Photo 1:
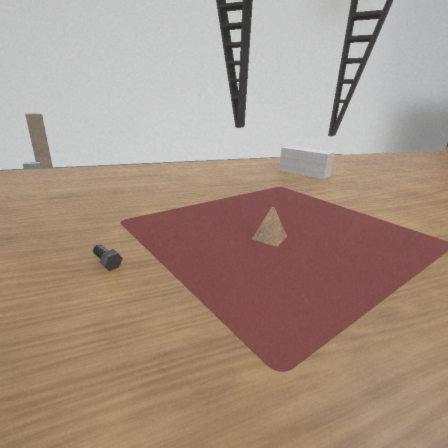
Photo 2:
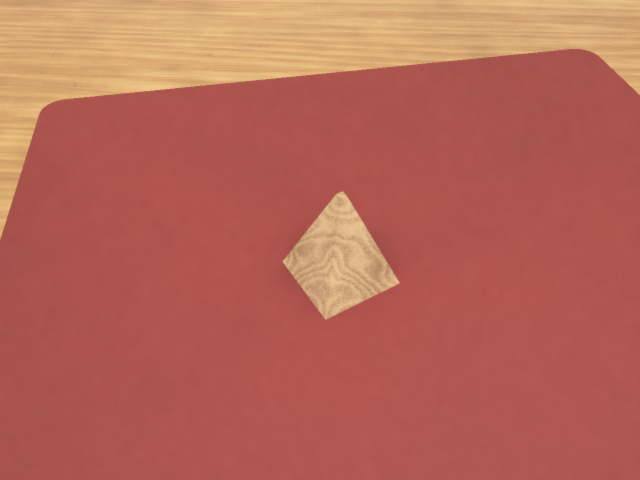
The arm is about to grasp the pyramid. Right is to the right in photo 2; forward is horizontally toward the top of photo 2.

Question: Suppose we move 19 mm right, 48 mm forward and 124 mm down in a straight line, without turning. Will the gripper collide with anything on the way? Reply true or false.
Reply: true
